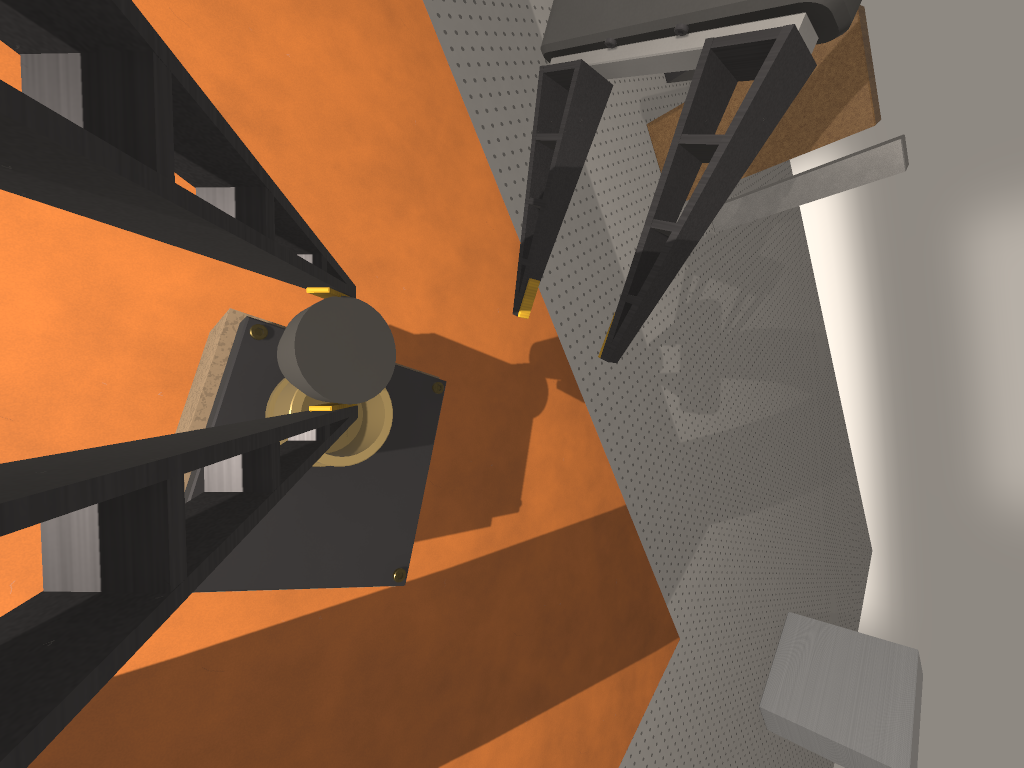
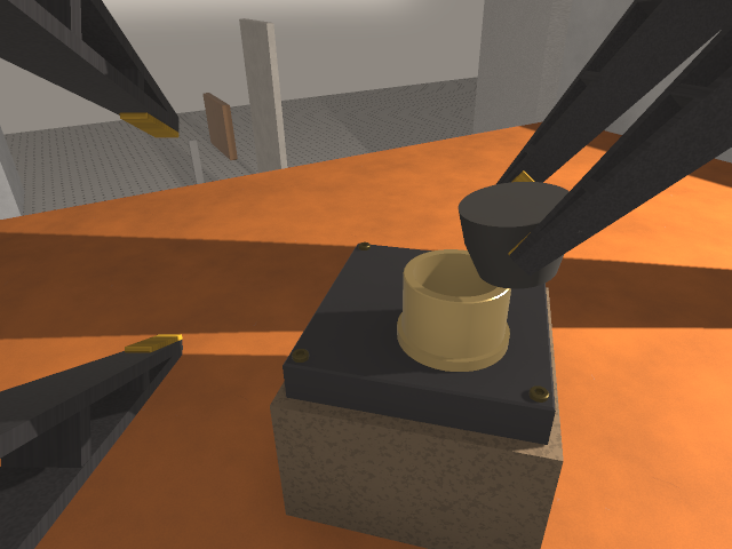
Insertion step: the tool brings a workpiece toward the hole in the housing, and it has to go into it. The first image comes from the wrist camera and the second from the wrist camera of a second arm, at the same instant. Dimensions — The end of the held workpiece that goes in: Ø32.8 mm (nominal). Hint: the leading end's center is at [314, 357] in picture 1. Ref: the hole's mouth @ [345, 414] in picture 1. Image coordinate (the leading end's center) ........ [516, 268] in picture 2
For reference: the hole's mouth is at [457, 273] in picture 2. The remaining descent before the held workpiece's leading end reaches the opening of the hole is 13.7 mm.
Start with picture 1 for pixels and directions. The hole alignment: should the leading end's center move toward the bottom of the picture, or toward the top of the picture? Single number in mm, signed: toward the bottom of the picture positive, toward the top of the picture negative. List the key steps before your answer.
Leading end at [314, 357], hole at [345, 414]
Gap along the axis ≈ 13.7 mm
Pushed straight in, it lands at [303, 360]
Its miss has a component of 59.9 px toward the top of the picture
Scale that way ≈ 2.56 px/mm
Offset = 59.9 / 2.56 = 23.4 mm
So: 23.4

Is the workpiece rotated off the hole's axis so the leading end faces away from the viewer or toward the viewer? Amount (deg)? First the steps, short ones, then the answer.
If it were straight, the workpiece would be seen about 18° from end-on
It's seen about 26° from end-on
Its tail end leans 26 - 18 = 8° away from the viewer, so its leading end points toward the viewer
So: Toward, 8°

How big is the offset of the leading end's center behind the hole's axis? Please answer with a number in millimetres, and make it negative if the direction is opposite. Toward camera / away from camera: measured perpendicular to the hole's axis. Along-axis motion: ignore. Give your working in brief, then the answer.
Picture 1: leading end at [314, 357], hole at [345, 414]
Picture 2: leading end at [516, 268], hole at [457, 273]
Let g be the gap along the axis, d the offset away from picture 1's camera, and s the offset downward in picture 1
s ≈ -23.4 mm
In picture 1 it looks -10.2 mm out along the axis: 0.34 g + 0.92 d + 0.17 s = -10.2
In picture 2 it looks 3.3 mm out along the axis: 0.87 g - 0.18 d + 0.46 s = 3.3
Solving: g = 13.7 mm, d = -11.8 mm
So: -11.8
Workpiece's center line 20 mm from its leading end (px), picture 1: [344, 351]
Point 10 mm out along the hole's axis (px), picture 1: [355, 414]
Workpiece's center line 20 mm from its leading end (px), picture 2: [515, 213]
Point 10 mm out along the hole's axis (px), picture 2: [459, 250]
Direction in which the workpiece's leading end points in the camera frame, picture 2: [0.17, 0.86, 0.48]
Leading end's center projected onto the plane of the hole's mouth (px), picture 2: [511, 302]

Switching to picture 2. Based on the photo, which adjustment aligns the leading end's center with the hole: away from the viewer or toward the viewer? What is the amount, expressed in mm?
Away, 16.4 mm

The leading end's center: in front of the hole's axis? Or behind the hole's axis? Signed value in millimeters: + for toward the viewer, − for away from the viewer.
16.4
